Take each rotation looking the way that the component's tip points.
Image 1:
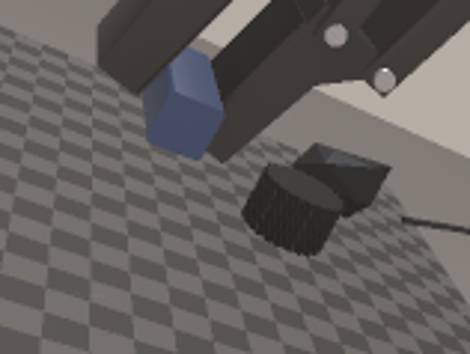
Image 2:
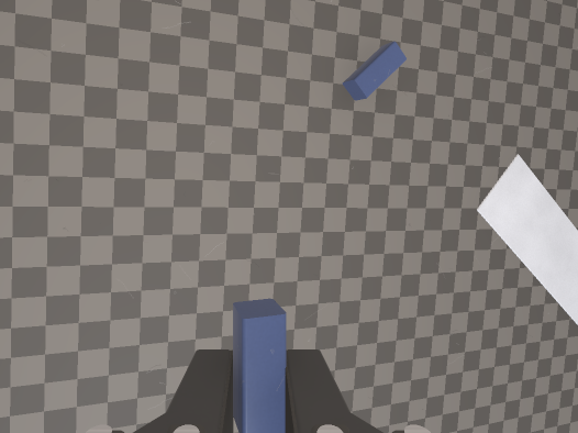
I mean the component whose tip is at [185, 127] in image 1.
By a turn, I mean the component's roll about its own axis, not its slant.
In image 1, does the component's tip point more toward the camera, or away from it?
Toward
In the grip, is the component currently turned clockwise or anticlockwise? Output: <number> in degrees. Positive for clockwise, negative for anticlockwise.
17
